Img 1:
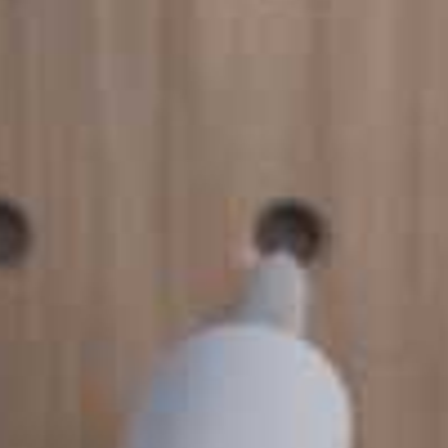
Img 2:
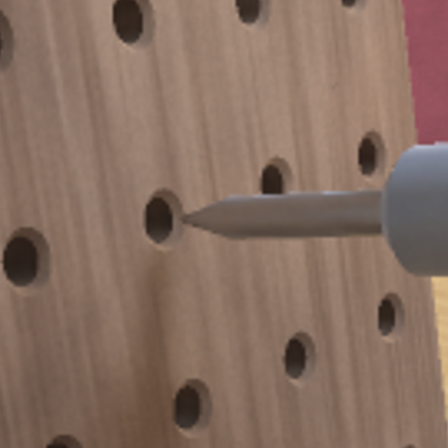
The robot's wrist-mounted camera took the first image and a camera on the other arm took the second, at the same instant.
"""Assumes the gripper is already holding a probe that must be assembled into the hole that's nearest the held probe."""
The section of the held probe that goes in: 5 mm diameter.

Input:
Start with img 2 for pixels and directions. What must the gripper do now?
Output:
It's lined up and straight, so push it straight in.
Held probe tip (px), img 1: (282, 254)
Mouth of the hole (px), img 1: (286, 241)
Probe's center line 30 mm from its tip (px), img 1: (246, 411)
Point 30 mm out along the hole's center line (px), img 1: (253, 392)
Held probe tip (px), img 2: (182, 219)
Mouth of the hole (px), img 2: (164, 220)
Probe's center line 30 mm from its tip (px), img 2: (402, 211)
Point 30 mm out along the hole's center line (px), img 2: (381, 211)
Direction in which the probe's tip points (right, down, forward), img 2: [-0.78, -0.05, 0.62]
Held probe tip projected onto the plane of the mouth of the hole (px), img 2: (164, 220)
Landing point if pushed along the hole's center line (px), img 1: (285, 242)
